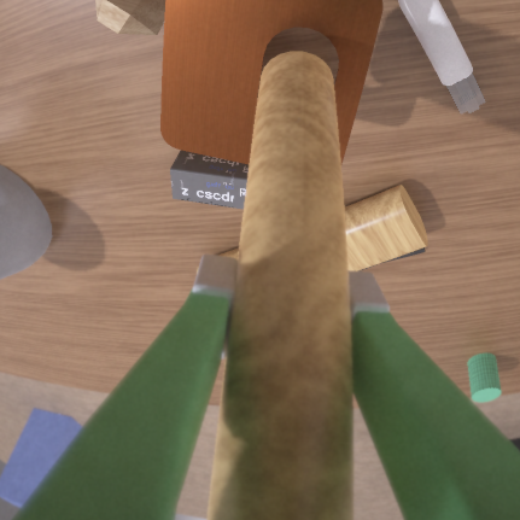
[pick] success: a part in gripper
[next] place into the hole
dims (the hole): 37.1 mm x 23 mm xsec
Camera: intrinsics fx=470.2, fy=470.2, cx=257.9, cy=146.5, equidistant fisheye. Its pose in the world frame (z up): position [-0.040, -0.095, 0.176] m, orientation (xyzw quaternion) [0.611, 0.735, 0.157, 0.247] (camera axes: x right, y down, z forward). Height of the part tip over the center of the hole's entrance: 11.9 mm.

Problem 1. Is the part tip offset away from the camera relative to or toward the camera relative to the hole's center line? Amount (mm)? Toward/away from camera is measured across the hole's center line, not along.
away, 0.4 mm

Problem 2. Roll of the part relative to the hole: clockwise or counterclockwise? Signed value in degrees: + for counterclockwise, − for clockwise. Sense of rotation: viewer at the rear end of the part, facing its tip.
0

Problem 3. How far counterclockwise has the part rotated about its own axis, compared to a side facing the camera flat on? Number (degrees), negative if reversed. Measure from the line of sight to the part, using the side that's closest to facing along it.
-8

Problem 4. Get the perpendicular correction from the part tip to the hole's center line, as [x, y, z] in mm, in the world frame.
[-0.4, -0.1, 0.0]

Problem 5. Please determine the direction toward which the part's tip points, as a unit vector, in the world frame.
[-0.15, -0.12, -0.98]

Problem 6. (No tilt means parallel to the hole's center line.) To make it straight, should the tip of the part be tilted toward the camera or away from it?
The tip should be tilted 8° away from the camera.

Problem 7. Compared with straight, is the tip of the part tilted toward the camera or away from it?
The tip is tilted 8° toward the camera.

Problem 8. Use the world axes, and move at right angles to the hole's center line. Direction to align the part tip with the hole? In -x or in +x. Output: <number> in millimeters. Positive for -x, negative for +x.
0.4

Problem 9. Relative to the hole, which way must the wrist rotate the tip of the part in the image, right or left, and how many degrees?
Right, 7 degrees

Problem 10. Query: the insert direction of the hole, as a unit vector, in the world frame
[0.00, 0.00, -1.00]
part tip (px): (292, 102)
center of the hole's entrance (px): (296, 83)
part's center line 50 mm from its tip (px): (288, 245)
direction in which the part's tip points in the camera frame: [0.07, -0.67, 0.74]
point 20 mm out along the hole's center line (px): (289, 114)
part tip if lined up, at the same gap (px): (292, 101)
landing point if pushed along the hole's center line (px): (297, 85)
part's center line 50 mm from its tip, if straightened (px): (264, 217)
